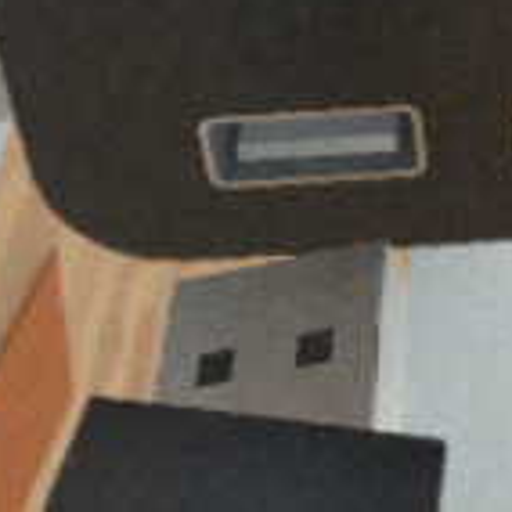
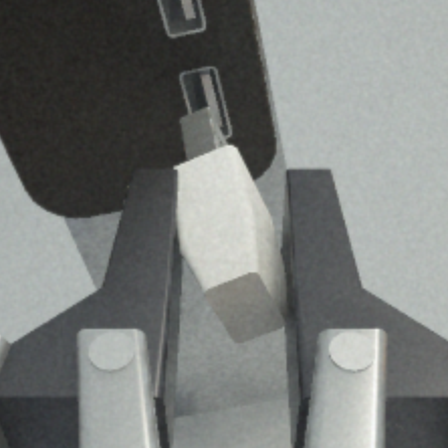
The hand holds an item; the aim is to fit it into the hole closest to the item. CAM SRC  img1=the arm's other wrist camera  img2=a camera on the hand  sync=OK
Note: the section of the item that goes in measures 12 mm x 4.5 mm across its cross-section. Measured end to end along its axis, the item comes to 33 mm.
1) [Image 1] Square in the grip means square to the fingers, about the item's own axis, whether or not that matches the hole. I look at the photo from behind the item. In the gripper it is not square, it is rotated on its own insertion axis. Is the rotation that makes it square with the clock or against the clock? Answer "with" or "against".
with
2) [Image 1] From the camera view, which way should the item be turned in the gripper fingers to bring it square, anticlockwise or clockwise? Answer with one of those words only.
clockwise
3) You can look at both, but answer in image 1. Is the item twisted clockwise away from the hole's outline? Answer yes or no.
No
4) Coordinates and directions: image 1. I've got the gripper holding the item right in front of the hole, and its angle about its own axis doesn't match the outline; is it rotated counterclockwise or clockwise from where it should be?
It's rotated 11° counterclockwise from where it should be.
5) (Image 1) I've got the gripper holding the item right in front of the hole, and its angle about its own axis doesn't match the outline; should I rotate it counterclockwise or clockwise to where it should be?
Rotate it 11° clockwise.
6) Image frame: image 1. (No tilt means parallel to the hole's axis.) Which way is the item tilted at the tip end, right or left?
Left
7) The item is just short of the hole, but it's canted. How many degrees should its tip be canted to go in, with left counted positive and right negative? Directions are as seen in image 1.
-2°
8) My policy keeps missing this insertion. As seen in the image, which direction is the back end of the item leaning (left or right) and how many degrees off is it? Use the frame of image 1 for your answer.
Right, 2 degrees
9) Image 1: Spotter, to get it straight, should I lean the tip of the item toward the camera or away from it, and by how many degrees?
Away from the camera, 4°
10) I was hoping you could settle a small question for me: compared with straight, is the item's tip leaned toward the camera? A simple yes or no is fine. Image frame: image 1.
Yes
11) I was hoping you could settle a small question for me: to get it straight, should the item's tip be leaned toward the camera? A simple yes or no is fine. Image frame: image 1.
No
